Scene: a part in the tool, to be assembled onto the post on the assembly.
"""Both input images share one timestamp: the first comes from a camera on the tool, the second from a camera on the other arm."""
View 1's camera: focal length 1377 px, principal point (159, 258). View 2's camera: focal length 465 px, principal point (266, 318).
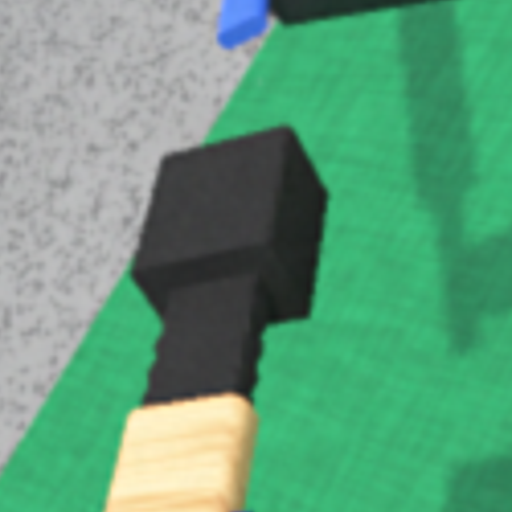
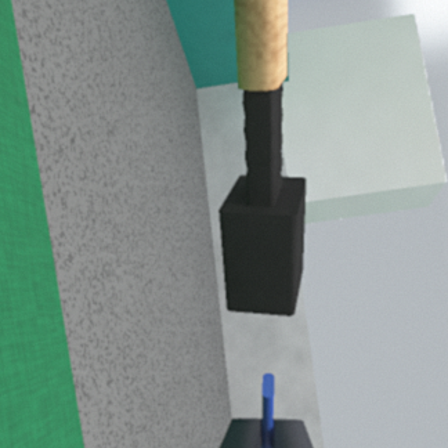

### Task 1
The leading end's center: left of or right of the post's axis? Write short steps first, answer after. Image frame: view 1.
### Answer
Leading end at (245, 175), post at (242, 32)
Gap along the axis ≈ 25.8 mm
Pushed straight on, it lands at (258, 29)
Its miss has a component of 15.8 px right
Scale that way ≈ 9.13 px/mm
Offset = 15.8 / 9.13 = 1.7 mm
Final answer: Right

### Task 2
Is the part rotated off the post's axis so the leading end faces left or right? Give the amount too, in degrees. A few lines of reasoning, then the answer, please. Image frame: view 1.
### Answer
Leading end at (245, 175)
30 mm back along its center line: (191, 428)
If it were straight, that would be at (224, 409)
The difference has a component of 30.7 px left
At about 12.47 px/mm, that's 30.7 / 12.47 = 2.5 mm
Its back end leans asin(2.5 / 30) = 5° that way, so its leading end points right
Final answer: 5° right

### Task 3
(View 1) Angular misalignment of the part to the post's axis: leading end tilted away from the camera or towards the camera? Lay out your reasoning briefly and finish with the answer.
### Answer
If it were straight, the part would be seen about 38° from end-on
It's seen about 44° from end-on
Its back end leans 44 - 38 = 6° away from the camera, so its leading end points towards the camera
Final answer: Towards

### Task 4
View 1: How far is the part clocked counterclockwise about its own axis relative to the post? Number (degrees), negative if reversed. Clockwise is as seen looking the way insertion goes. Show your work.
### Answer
Across its leading end, its midline runs from (182, 190) to (312, 159)
Matched to the post, that would run from (186, 196) to (307, 152)
So it's rolled about 8° clockwise
Final answer: -8

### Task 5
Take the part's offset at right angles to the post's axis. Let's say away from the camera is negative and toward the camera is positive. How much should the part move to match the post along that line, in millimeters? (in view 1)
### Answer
-0.6 mm

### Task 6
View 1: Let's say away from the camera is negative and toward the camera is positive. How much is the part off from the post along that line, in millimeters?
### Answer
+0.6 mm
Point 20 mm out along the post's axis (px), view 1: (230, 142)
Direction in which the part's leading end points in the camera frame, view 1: [0.19, -0.72, 0.66]
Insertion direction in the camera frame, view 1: [0.10, -0.66, 0.74]
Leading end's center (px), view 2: (267, 289)
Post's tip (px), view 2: (268, 385)
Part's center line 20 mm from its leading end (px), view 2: (265, 159)
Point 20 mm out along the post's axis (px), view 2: (270, 309)
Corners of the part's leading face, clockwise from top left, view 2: (244, 265), (303, 269), (294, 318), (225, 312)
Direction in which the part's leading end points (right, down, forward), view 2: [0.01, 0.81, 0.59]
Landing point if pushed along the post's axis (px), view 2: (265, 392)

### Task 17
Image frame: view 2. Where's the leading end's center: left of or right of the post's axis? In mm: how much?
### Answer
0.5 mm left
